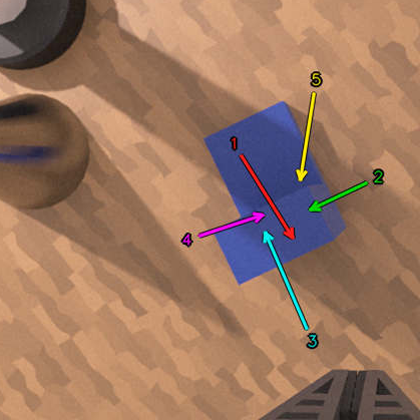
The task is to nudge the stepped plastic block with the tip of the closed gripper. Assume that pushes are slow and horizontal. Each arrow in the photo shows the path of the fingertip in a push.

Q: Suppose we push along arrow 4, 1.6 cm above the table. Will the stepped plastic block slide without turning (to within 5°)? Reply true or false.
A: true
